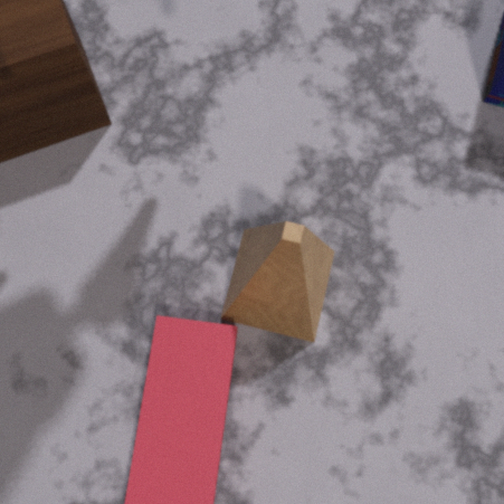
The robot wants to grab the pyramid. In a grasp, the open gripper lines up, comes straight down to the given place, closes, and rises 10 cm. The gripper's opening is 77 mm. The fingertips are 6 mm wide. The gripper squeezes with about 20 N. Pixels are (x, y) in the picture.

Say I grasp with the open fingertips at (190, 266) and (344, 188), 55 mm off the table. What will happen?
It slips out as the fingers close.
